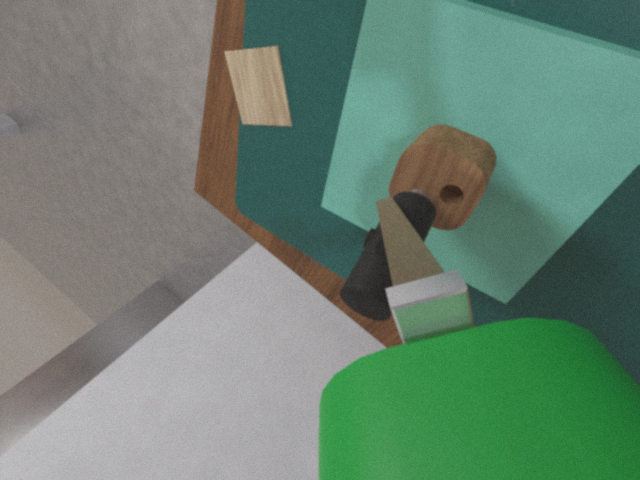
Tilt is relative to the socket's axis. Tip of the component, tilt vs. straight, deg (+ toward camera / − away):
14°
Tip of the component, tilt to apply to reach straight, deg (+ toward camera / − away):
-14°
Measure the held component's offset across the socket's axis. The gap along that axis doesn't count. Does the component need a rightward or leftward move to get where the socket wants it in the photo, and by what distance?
Rightward, 12 mm
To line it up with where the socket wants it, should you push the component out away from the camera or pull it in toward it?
Pull in
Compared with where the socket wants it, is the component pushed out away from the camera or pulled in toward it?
Pushed out
